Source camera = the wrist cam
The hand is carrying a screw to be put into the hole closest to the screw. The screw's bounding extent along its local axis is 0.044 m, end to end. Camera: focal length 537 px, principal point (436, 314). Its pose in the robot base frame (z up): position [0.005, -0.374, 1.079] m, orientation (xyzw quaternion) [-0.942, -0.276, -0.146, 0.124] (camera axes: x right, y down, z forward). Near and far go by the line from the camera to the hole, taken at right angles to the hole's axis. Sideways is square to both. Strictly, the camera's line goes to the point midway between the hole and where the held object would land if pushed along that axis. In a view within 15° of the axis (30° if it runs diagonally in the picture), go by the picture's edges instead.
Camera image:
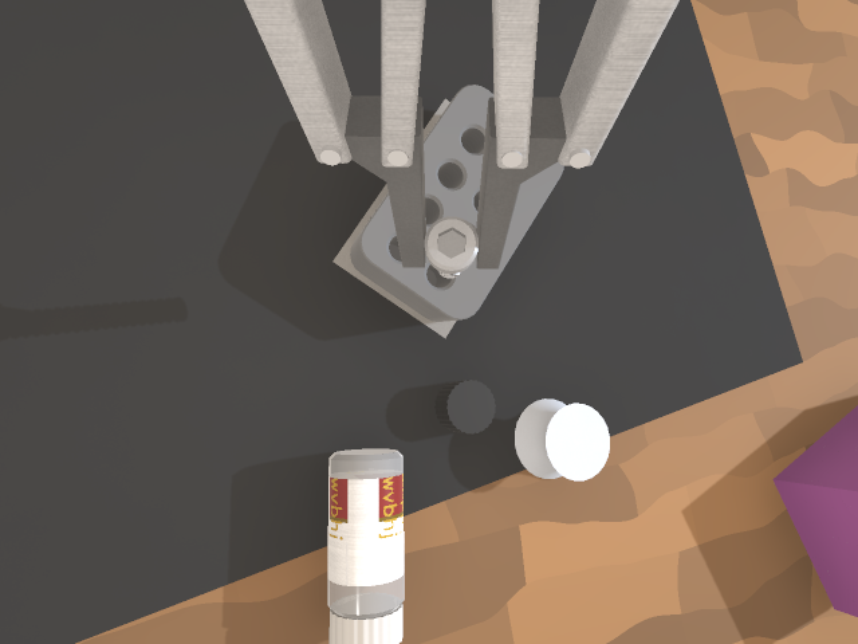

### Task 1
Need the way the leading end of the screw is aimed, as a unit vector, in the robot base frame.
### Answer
[0.24, 0.28, -0.93]
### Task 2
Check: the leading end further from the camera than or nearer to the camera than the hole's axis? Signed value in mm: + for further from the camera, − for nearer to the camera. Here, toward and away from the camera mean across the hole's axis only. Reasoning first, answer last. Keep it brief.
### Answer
Leading end at (449, 265), hole at (440, 274)
Gap along the axis ≈ 24.3 mm
Pushed straight in, it lands at (431, 273)
Its miss has a component of 7.5 px nearer to the camera
Scale that way ≈ 2.34 px/mm
Offset = 7.5 / 2.34 = 3.2 mm
Final answer: -3.2
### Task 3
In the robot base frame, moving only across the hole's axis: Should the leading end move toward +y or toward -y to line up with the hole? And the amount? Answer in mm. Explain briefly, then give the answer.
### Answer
Move toward the bottom of the picture ≈ 1.7 mm, along [0.83, -0.55, -0.08]
Move further from the camera ≈ 3.2 mm, along [0.55, 0.83, 0.11]
y: 1.7 × -0.55 + 3.2 × 0.83 = 1.7 mm
Final answer: 1.7 mm +y
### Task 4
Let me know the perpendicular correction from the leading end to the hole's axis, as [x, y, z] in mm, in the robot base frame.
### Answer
[3.2, 1.7, 0.2]
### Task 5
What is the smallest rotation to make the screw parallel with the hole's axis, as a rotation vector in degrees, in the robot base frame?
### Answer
[-9, 14, 2]
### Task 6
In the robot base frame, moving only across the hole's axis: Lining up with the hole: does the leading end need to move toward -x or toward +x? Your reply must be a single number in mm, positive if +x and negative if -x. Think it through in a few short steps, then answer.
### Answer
Move toward the bottom of the picture ≈ 1.7 mm, along [0.83, -0.55, -0.08]
Move further from the camera ≈ 3.2 mm, along [0.55, 0.83, 0.11]
x: 1.7 × 0.83 + 3.2 × 0.55 = 3.2 mm
Final answer: 3.2
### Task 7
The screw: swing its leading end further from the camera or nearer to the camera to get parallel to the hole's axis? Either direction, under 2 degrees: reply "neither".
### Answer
nearer
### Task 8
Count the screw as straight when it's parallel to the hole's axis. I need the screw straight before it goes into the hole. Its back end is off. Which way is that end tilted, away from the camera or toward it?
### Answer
Toward the camera.
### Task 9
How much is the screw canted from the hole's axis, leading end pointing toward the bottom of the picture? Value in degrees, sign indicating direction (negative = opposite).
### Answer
7
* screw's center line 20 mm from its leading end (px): (450, 256)
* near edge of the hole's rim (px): (428, 279)
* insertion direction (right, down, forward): [-0.27, 0.04, 0.96]
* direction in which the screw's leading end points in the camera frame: [0.01, 0.05, 1.00]
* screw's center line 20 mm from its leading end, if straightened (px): (467, 257)
